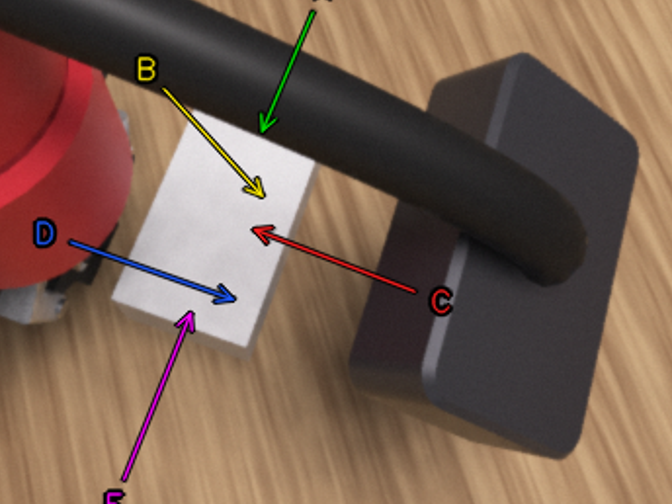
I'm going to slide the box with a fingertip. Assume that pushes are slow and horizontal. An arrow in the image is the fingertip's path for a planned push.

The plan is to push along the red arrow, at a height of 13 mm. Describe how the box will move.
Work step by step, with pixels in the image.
The push goes from (414, 291) to (254, 229).
In the image, it goes mostly left.
The center of mass is at (227, 221).
The push's line passes through the center of mass.
Pushing left, through the center of mass, slides it with almost no turn.
Answer: It slides along with almost no turn.
